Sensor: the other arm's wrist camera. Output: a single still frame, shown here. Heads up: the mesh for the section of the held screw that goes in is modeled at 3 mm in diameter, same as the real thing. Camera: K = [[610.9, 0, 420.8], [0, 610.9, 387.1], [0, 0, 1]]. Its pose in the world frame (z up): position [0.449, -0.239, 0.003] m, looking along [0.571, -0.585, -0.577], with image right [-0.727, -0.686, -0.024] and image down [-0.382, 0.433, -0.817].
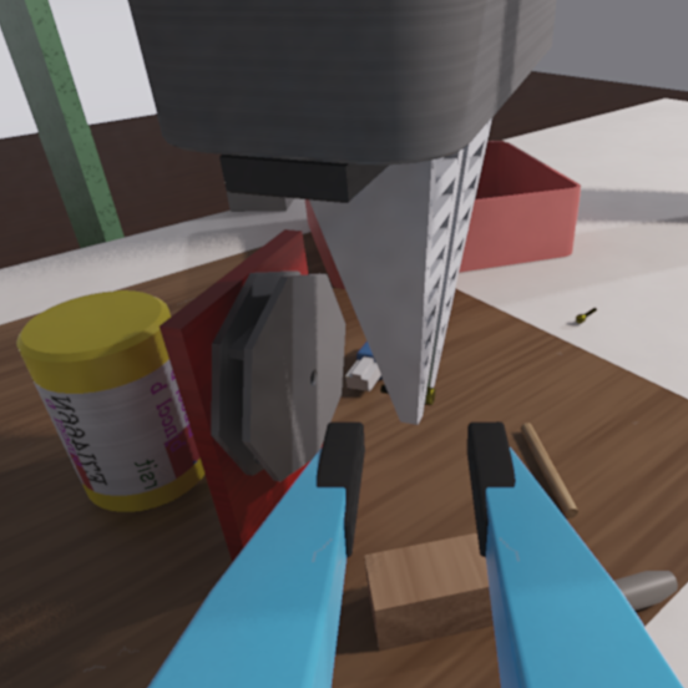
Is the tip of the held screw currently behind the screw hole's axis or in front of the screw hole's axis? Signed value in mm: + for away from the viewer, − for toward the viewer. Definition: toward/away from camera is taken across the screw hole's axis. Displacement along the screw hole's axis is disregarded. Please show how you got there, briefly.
Tip at [381, 388], screw hole at [314, 377]
Gap along the axis ≈ 24.7 mm
Pushed straight in, it lands at [309, 377]
Its miss has a component of 5.1 px toward the viewer
Scale that way ≈ 1.32 px/mm
Offset = 5.1 / 1.32 = 3.9 mm
Final answer: -3.9
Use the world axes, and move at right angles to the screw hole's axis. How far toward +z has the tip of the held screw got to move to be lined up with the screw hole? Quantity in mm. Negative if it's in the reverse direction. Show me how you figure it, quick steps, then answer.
Move toward the bottom of the picture ≈ 0.0 mm, along [-0.27, 0.54, -0.80]
Move away from the viewer ≈ 3.9 mm, along [0.36, -0.71, -0.60]
z: 0.0 × -0.8 + 3.9 × -0.6 = -2.3 mm
Final answer: -2.3
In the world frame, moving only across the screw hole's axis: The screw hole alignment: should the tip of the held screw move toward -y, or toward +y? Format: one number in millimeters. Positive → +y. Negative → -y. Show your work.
Move toward the bottom of the picture ≈ 0.0 mm, along [-0.27, 0.54, -0.80]
Move away from the viewer ≈ 3.9 mm, along [0.36, -0.71, -0.60]
y: 0.0 × 0.54 + 3.9 × -0.71 = -2.8 mm
Final answer: -2.8
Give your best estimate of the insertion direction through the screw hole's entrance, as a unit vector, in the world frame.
[0.89, 0.45, 0.00]
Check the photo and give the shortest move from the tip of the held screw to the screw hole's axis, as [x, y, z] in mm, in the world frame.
[1.4, -2.8, -2.3]
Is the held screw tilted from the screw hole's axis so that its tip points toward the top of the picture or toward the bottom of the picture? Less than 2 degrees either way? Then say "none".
none
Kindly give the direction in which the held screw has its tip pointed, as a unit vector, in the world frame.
[0.90, 0.45, 0.00]
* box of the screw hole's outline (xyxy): [311, 371, 316, 384]
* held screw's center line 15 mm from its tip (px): [428, 395]
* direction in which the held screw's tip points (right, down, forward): [-0.96, -0.15, 0.25]
